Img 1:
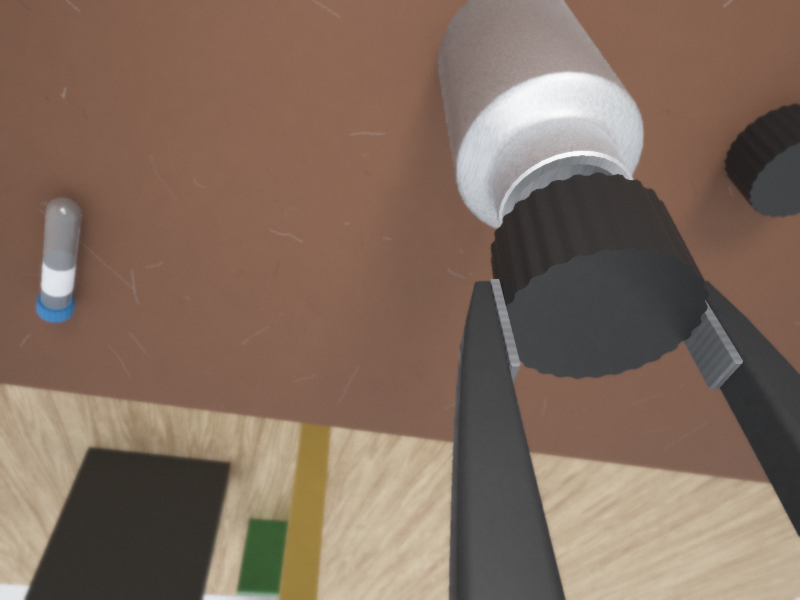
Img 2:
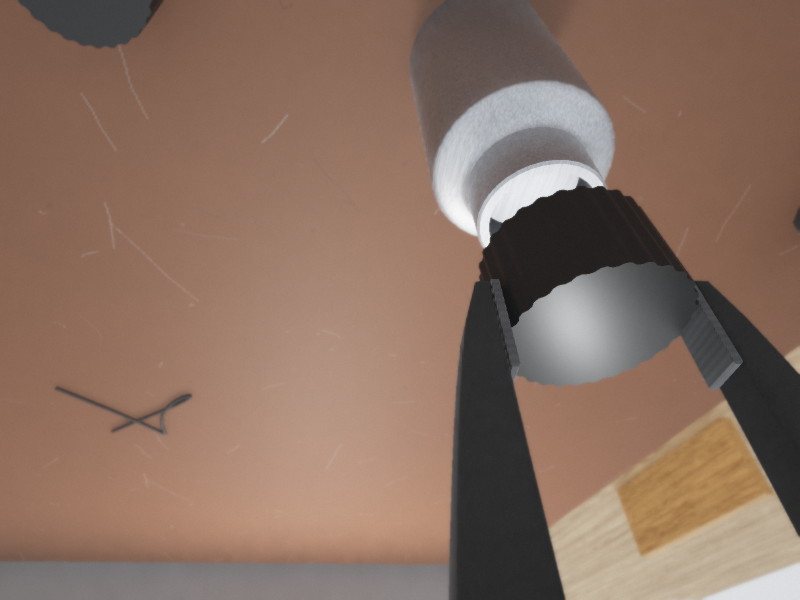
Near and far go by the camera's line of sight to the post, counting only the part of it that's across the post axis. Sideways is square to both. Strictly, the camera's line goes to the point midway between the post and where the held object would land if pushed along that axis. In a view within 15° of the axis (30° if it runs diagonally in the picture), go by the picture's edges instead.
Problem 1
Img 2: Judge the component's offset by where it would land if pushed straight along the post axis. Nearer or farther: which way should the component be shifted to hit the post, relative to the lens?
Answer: Nearer
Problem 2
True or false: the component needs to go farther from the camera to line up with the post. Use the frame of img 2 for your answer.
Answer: False
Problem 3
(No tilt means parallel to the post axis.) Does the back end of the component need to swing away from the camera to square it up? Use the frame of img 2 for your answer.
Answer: No
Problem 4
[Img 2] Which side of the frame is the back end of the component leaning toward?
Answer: Right
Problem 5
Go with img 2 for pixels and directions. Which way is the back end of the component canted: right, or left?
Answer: It's canted right.
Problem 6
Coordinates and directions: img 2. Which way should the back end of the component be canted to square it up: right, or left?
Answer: It should be canted left.
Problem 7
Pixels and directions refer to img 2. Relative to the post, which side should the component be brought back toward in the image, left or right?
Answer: Left
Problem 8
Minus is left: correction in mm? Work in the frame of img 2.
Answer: -0.7 mm
